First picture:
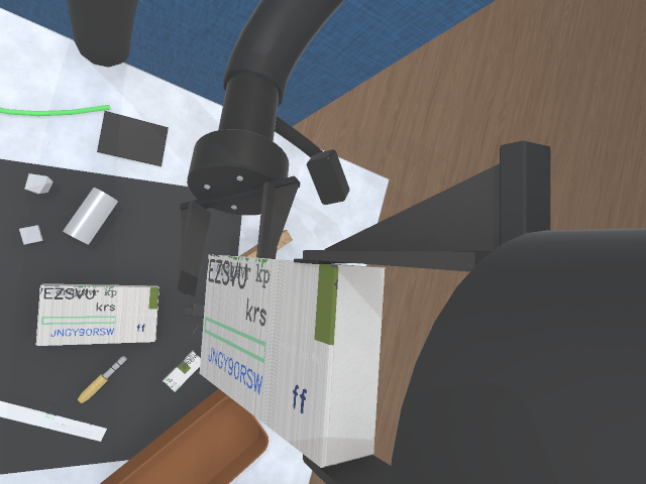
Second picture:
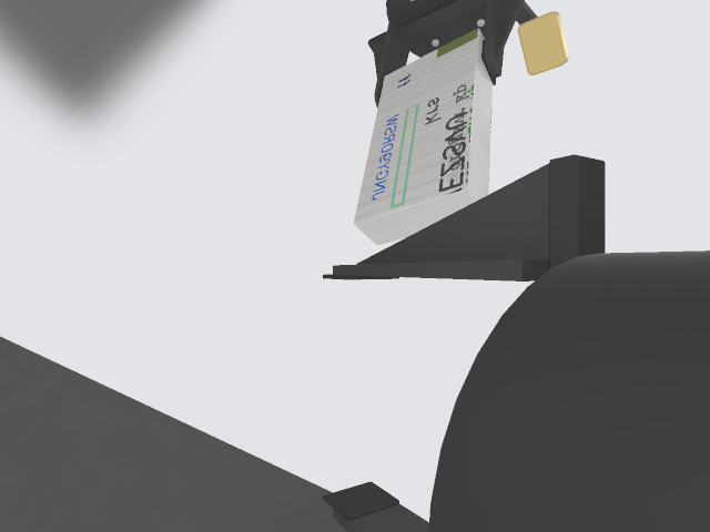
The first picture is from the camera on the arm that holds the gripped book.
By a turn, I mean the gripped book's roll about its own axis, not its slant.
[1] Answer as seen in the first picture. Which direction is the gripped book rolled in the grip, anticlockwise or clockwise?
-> Clockwise
